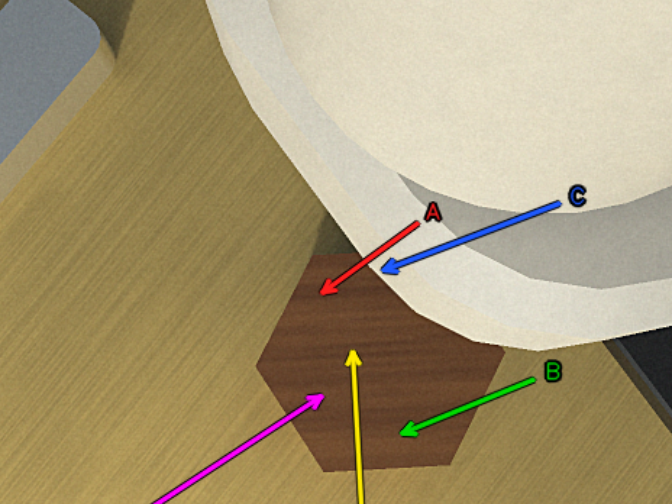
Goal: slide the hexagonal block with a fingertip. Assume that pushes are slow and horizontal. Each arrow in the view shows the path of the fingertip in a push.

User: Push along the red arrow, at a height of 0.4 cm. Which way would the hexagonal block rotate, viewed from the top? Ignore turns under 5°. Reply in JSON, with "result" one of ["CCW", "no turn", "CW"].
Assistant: {"result": "CCW"}
